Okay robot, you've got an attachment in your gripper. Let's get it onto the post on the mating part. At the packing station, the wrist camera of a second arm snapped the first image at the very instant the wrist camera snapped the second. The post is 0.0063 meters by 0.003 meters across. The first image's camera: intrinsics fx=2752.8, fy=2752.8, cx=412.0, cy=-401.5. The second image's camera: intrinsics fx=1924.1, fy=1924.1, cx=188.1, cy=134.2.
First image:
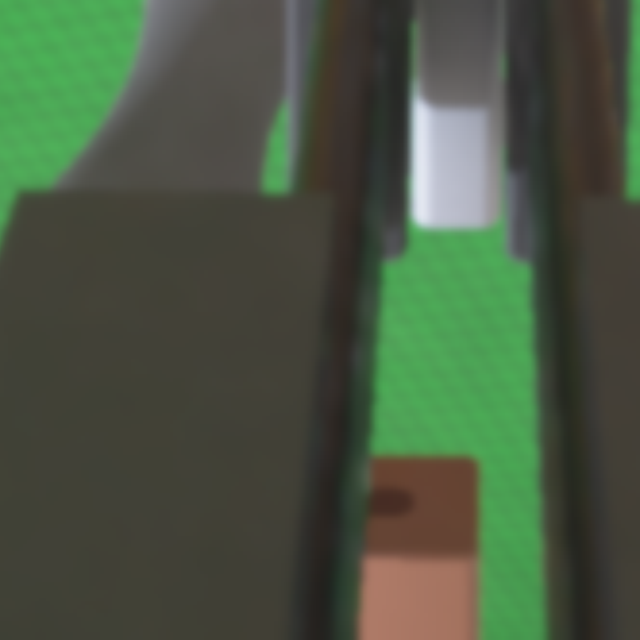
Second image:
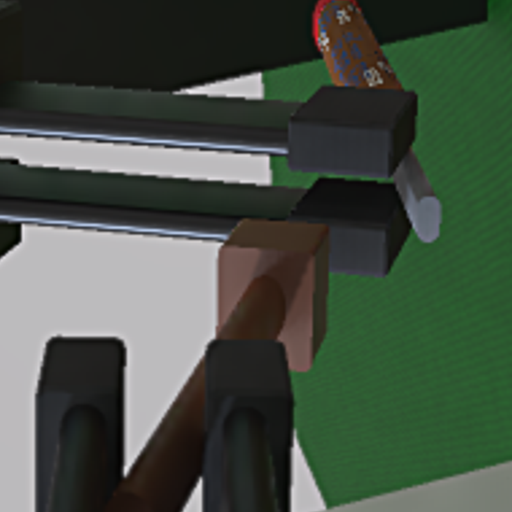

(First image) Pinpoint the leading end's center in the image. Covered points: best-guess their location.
x=368, y=502
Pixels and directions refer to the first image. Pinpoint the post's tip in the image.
x=457, y=213
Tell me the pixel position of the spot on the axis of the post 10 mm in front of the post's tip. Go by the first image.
x=455, y=318
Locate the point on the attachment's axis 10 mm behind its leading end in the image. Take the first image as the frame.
x=369, y=629
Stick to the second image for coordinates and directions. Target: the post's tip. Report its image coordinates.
x=428, y=219
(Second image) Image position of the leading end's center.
x=283, y=277
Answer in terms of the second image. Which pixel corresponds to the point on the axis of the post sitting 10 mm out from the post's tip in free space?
x=438, y=240
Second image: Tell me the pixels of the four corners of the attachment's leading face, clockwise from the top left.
x=239, y=217, x=330, y=223, x=327, y=337, x=236, y=330
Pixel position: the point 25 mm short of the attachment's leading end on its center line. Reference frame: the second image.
x=247, y=337
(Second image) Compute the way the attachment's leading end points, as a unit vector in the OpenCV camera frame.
[0.21, -0.20, 0.96]
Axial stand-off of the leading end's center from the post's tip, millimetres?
8 mm
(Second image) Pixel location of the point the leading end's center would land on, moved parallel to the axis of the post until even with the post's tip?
x=279, y=258
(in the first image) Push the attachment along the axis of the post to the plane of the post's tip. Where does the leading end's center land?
x=367, y=409
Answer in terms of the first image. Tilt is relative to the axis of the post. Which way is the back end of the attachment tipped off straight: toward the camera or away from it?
The back end is tipped toward the camera.
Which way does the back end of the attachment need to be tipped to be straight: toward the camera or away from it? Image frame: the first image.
The back end needs to be tipped away from the camera.
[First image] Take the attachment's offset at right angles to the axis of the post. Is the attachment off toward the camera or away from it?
toward
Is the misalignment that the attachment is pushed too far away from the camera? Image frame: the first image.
No
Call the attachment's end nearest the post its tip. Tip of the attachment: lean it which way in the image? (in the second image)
Left
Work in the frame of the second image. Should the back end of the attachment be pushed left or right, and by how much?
Right, 11°
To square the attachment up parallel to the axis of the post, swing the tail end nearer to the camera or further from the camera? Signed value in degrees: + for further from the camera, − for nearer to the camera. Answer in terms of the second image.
5
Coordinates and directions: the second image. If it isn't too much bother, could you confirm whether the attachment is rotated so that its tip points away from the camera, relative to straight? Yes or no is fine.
Yes
